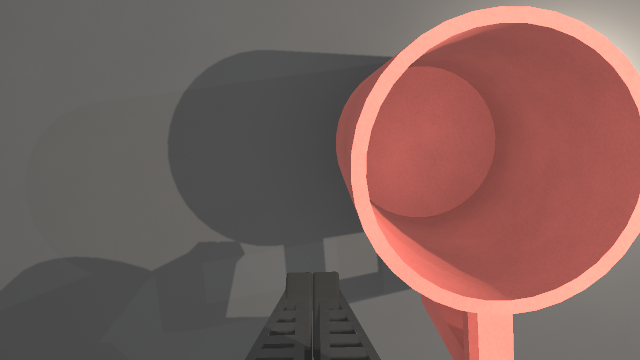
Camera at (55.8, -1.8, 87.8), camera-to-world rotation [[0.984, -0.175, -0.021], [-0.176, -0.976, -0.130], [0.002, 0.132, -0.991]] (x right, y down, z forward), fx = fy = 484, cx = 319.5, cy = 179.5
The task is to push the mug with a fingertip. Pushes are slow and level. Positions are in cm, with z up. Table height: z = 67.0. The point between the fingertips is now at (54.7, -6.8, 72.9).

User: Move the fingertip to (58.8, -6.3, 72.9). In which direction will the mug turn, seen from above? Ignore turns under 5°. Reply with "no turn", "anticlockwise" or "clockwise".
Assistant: anticlockwise

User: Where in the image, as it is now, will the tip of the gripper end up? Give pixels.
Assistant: (435, 240)

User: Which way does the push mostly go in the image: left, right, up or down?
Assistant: right
